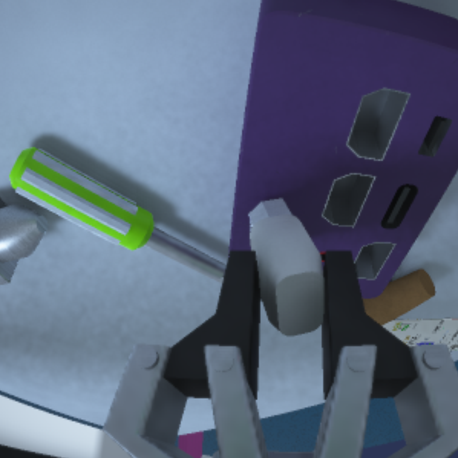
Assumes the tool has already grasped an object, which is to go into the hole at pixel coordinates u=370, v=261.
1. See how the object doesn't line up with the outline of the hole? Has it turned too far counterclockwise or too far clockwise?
counterclockwise
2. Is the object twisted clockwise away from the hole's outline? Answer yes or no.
No
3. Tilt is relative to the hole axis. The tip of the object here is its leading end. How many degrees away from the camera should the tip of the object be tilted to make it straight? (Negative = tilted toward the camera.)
-16.9°
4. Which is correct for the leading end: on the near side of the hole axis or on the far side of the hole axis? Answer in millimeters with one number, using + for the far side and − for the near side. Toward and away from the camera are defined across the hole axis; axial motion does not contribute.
-25.4
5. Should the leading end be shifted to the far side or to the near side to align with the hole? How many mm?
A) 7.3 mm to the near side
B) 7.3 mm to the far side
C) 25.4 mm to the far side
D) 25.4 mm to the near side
C
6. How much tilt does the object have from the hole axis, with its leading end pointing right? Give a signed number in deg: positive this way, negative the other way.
-16.2
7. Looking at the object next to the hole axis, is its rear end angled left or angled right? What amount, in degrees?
16.2° right
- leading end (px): [267, 231]
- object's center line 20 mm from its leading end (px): [285, 270]
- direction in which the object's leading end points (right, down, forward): [-0.26, -0.52, 0.81]
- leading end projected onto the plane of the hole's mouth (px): [267, 220]
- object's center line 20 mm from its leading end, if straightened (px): [266, 289]
